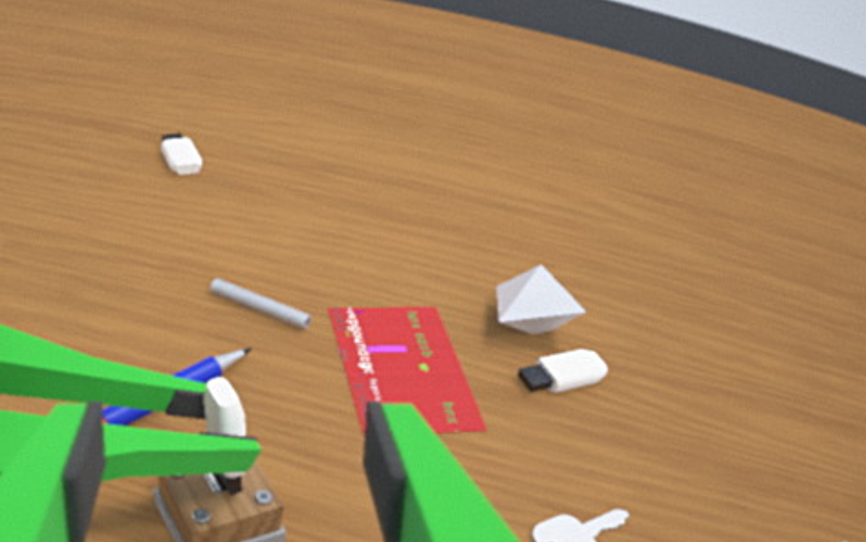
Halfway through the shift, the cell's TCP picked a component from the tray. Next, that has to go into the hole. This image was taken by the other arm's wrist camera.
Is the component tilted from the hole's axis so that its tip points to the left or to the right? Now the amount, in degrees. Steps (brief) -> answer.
Tip at [230, 482]
30 mm back along its center line: [225, 421]
If it were straight, that would be at [234, 421]
The difference has a component of 9.1 px to the left
At about 3.05 px/mm, that's 9.1 / 3.05 = 3.0 mm
Its rear end leans asin(3.0 / 30) = 6° that way, so its tip points to the right
So: 6 degrees right
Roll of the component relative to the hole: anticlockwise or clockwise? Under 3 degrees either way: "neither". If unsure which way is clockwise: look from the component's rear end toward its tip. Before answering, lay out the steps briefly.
Across its tip, its midline runs from [224, 485] to [235, 480]
Matched to the hole, that would run from [224, 485] to [235, 480]
So it's rolled about 0°
So: neither
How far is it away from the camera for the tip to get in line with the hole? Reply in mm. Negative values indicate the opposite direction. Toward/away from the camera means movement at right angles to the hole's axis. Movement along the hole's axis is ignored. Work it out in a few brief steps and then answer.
Tip at [230, 482], hole at [215, 478]
Gap along the axis ≈ 3.1 mm
Pushed straight in, it lands at [229, 488]
Its miss has a component of 9.6 px nearer to the camera
Scale that way ≈ 2.09 px/mm
Offset = 9.6 / 2.09 = 4.6 mm
So: 4.6
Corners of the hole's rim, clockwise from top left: [202, 468], [215, 464], [229, 488], [216, 492]
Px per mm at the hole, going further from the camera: 2.1
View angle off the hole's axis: 42 degrees
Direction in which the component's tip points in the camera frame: [0.05, 0.77, 0.64]
